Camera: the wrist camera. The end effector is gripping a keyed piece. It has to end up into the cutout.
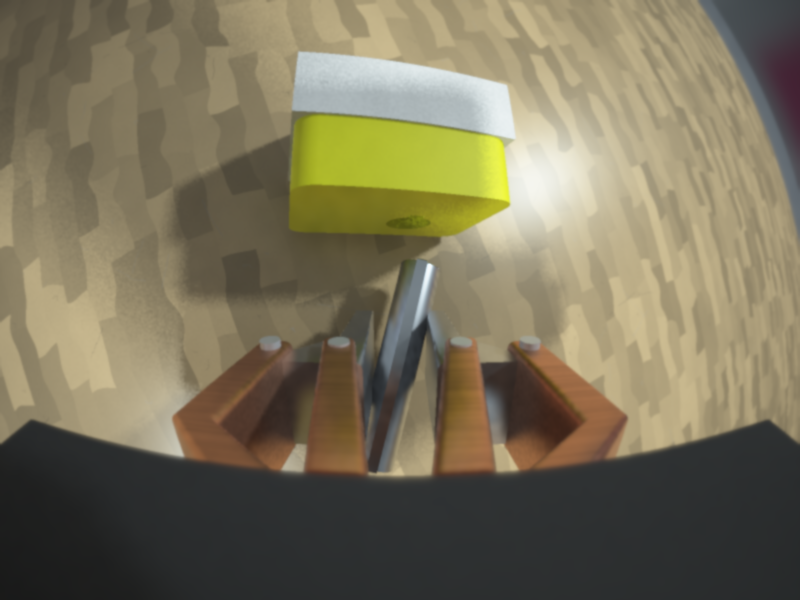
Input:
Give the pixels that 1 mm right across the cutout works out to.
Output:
3.4

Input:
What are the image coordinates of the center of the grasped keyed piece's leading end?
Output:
(421, 266)

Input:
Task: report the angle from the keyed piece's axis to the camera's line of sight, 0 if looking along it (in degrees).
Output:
74°

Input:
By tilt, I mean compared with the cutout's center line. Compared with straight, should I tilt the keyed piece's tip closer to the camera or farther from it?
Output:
Closer to the camera.

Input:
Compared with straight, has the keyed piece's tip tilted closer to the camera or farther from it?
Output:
Farther from the camera.

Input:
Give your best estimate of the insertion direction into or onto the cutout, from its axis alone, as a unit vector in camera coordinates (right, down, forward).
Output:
[-0.03, -1.00, 0.06]

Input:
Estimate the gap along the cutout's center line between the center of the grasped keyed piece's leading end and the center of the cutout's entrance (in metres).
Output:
0.0127 m

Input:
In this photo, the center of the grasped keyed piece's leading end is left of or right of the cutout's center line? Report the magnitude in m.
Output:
right, 0.0033 m

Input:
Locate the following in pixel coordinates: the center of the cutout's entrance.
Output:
(408, 223)

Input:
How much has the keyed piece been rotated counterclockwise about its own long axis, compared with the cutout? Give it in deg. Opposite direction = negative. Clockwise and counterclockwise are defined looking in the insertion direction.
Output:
17

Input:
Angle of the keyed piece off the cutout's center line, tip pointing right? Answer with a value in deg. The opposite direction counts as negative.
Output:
15

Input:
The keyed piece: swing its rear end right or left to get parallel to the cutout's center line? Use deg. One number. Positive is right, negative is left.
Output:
15

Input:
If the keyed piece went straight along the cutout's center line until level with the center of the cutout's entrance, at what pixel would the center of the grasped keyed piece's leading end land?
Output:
(419, 223)
